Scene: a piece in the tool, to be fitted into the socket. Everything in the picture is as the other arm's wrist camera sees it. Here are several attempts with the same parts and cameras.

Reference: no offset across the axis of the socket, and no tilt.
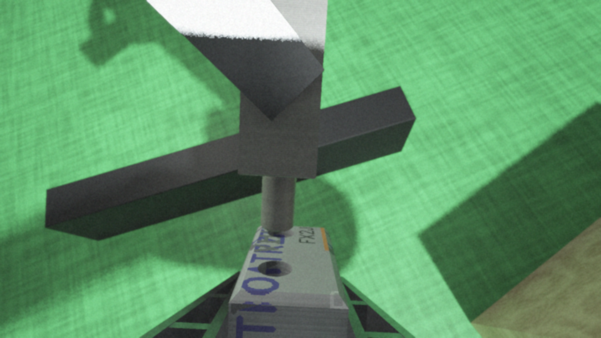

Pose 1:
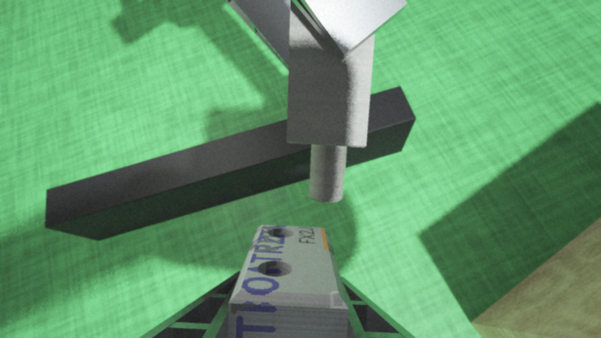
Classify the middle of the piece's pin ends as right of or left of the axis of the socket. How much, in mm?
14.7 mm right
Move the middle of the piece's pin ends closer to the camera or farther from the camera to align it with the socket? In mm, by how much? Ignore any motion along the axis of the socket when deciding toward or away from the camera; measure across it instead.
0.7 mm closer
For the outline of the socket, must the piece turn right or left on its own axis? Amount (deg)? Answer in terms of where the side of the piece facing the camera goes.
8.9° right

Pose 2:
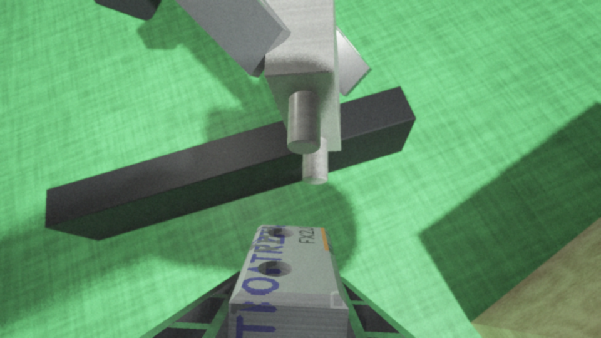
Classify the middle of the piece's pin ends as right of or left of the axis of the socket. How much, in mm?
8.5 mm right
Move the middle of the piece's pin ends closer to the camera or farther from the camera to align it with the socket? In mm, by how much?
0.3 mm closer
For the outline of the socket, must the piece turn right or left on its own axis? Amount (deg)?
9.9° right

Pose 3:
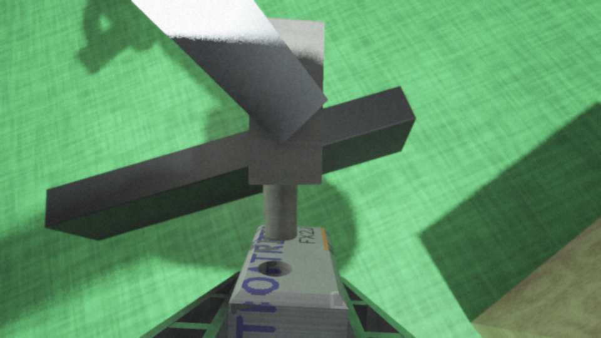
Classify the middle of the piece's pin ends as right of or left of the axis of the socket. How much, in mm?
0.5 mm left
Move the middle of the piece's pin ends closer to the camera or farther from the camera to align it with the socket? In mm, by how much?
2.2 mm closer
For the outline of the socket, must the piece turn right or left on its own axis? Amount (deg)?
7.4° left

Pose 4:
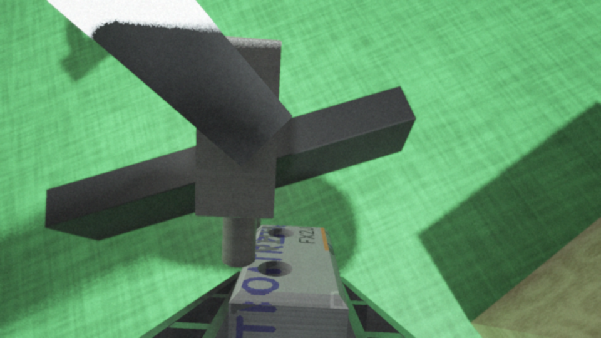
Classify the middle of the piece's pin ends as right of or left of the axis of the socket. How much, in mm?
10.8 mm left
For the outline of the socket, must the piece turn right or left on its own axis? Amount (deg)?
3.7° left

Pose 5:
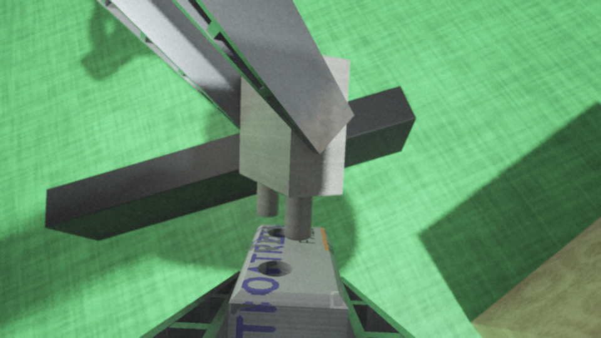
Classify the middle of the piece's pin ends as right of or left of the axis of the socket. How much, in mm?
0.5 mm right
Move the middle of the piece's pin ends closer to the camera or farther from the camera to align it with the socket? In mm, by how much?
15.8 mm closer
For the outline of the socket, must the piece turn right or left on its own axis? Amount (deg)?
25.7° left

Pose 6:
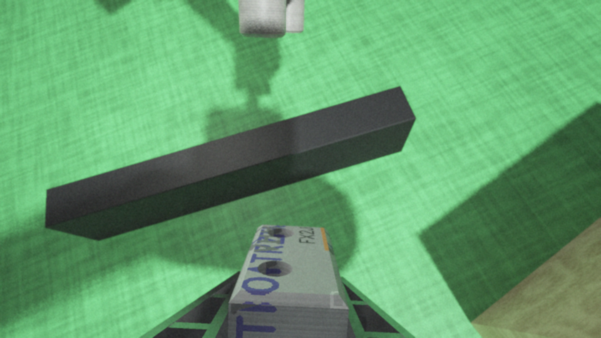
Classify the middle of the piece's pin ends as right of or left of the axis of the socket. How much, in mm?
2.9 mm left
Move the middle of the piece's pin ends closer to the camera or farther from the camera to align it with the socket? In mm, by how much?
18.3 mm farther
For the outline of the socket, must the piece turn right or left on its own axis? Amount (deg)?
7.0° right

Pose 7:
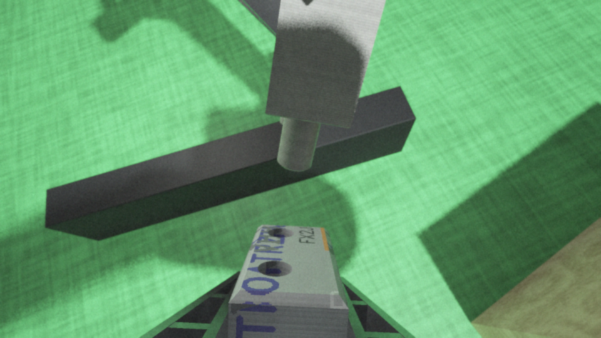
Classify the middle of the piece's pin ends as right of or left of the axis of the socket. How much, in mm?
2.9 mm right
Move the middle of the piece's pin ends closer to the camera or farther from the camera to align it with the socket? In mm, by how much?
2.4 mm farther
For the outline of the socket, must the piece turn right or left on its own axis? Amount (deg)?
4.1° left
